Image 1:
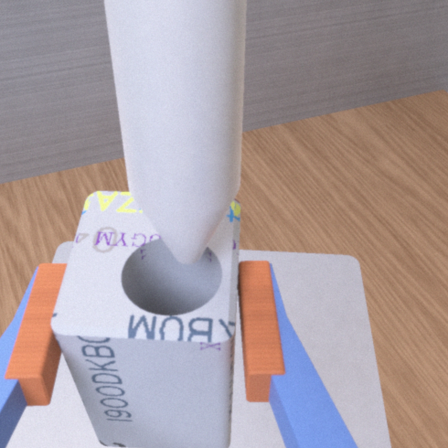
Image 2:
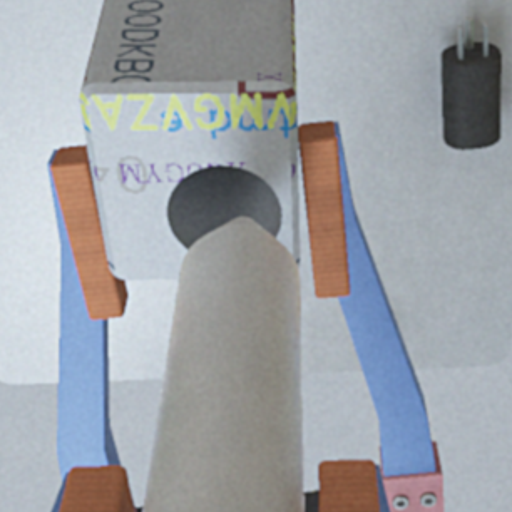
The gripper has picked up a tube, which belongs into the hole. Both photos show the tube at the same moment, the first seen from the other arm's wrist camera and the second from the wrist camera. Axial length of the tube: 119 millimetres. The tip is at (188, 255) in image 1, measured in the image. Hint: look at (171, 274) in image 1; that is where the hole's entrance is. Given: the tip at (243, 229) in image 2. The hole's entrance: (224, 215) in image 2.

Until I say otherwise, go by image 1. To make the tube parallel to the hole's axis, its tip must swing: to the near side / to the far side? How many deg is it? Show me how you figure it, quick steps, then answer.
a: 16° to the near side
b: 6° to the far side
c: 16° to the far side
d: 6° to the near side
If it were straight, the tube would be seen about 41° from end-on
It's seen about 47° from end-on
Its rear end leans 47 - 41 = 6° to the far side, so its tip points to the near side
So: b
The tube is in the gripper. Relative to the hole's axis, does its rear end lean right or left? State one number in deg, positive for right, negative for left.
1
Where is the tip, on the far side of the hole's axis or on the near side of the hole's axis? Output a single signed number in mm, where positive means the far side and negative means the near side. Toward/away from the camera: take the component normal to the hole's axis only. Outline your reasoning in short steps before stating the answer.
Image 1: tip at (188, 255), hole at (171, 274)
Image 2: tip at (243, 229), hole at (224, 215)
Let g be the gap along the axis, d the offset away from image 1's camera, and s the offset to the right in image 1
s ≈ 4.6 mm
In image 1 it looks 4.2 mm out along the axis: 0.63 g + 0.78 d - 0.02 s = 4.2
In image 2 it looks 2.6 mm out along the axis: 0.56 g - 0.79 d - 0.23 s = 2.6
Solving: g = 6.7 mm, d = 0.1 mm
So: 0.1
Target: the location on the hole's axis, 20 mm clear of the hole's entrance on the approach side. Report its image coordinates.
(166, 221)
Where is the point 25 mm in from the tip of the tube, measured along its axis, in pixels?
(184, 173)
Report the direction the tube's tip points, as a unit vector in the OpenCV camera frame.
[0.01, 0.71, 0.70]
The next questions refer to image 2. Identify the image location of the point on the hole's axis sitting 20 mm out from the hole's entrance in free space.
(221, 268)
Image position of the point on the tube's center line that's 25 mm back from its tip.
(239, 287)
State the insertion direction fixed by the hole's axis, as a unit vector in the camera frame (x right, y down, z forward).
[-0.04, -0.73, 0.68]
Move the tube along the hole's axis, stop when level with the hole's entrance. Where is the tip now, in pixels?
(244, 212)
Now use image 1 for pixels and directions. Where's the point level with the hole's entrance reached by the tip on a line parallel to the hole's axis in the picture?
(189, 272)
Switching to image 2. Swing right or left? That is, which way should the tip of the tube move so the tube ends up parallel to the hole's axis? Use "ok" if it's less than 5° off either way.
ok
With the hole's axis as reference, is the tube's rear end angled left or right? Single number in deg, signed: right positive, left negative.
-1
